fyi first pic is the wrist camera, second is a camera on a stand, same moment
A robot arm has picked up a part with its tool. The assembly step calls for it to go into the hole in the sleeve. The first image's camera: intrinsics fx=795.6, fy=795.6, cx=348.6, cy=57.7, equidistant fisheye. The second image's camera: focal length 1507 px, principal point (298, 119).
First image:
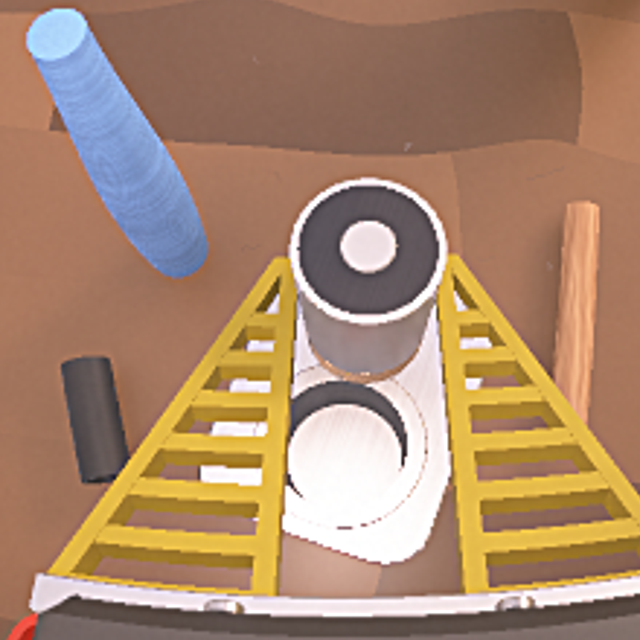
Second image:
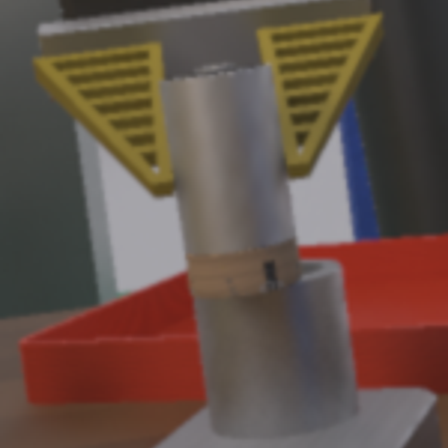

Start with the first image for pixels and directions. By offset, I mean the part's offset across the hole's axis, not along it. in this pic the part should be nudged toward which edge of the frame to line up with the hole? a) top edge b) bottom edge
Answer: b
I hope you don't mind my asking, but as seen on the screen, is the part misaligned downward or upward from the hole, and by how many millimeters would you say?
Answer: Upward, 26 mm
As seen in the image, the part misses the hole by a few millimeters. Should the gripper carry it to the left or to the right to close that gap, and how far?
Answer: To the left, 6 mm
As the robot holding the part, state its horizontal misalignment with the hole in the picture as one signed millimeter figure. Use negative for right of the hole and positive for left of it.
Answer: -6 mm
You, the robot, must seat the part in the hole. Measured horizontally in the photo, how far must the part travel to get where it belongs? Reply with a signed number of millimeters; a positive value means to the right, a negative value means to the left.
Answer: -6 mm
